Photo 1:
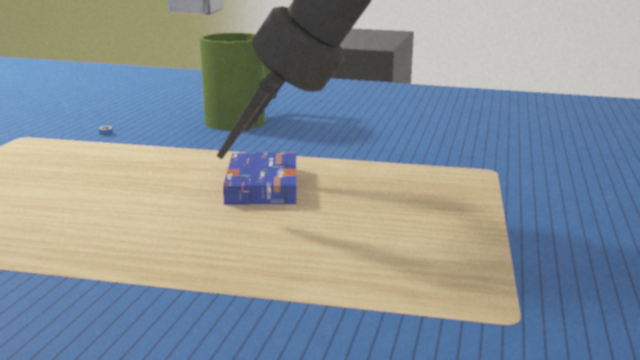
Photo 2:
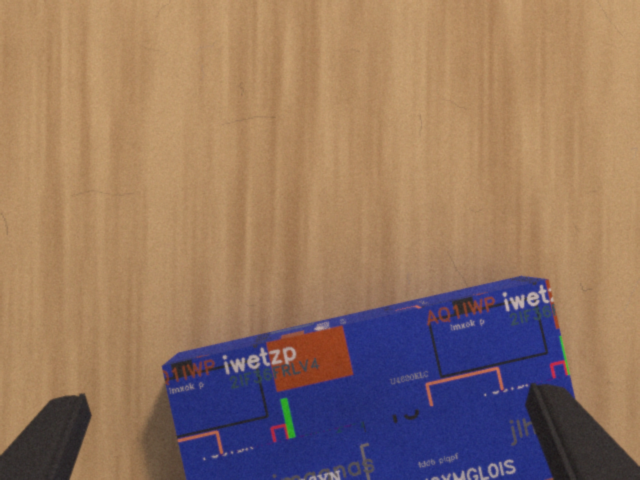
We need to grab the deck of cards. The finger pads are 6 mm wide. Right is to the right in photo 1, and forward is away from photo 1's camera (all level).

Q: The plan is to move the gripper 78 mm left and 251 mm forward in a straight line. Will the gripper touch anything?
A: Yes.
